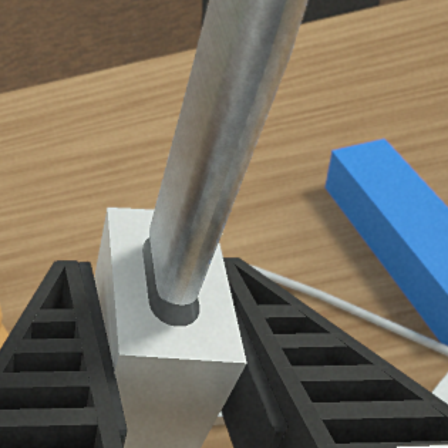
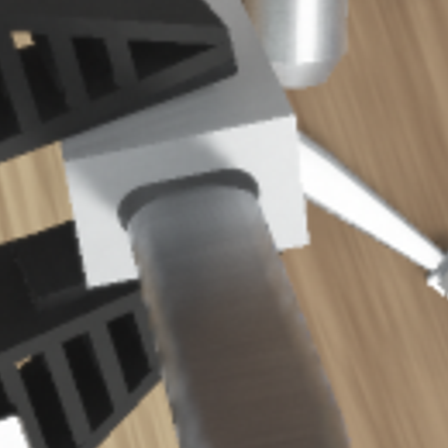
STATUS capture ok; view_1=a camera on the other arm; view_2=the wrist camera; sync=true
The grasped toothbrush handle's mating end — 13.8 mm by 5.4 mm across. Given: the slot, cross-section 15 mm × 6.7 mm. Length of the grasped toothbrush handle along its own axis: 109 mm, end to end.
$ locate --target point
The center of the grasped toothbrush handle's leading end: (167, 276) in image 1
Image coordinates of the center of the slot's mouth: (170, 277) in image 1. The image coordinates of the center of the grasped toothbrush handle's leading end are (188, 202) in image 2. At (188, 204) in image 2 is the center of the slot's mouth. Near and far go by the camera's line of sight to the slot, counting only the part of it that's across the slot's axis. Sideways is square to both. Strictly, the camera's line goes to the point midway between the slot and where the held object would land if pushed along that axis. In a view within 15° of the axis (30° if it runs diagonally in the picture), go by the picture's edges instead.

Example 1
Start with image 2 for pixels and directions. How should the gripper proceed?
It's lined up and straight, so push it straight in.
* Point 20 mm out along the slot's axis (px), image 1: (201, 178)
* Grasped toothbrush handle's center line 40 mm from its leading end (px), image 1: (243, 37)
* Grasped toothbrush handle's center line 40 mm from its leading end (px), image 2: (260, 432)
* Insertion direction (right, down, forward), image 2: [-0.03, -0.55, 0.83]
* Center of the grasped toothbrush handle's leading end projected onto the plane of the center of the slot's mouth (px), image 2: (187, 201)
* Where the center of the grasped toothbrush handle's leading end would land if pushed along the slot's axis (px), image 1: (167, 277)
